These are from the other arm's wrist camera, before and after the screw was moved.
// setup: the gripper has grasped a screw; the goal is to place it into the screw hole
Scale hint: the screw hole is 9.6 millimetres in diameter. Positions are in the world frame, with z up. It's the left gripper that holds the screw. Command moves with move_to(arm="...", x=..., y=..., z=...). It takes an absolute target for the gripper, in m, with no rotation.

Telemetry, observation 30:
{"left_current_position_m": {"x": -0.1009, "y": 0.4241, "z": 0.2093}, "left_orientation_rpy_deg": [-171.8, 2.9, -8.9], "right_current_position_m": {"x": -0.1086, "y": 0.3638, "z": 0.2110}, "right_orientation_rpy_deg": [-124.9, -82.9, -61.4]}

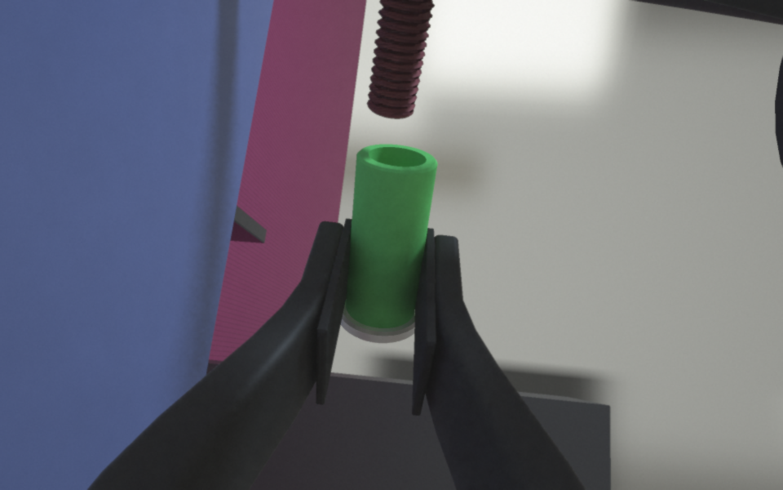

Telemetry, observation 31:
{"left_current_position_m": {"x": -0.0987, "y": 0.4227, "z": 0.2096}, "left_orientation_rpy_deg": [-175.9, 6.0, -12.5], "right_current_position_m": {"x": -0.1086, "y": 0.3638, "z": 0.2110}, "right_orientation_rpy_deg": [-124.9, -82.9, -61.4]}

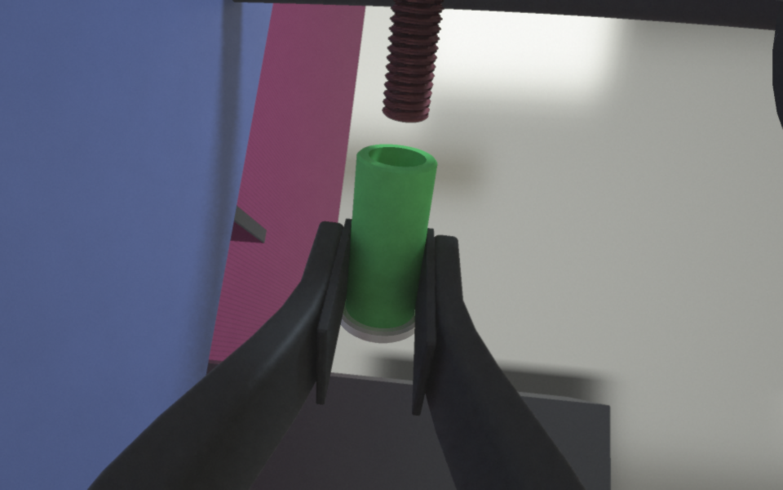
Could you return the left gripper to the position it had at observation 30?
move_to(arm="left", x=-0.1009, y=0.4241, z=0.2093)
